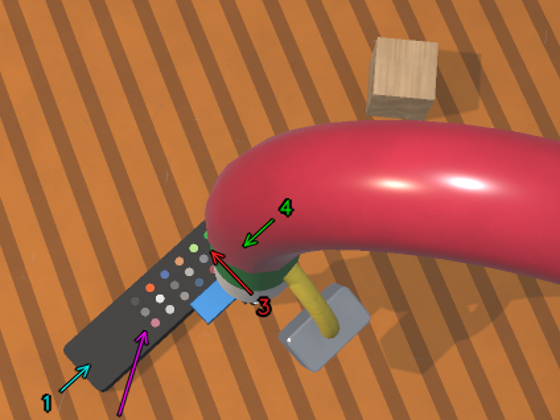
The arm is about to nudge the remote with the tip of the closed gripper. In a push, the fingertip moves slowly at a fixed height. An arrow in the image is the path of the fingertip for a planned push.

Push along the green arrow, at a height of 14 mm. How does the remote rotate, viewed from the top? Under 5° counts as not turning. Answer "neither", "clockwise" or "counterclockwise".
neither
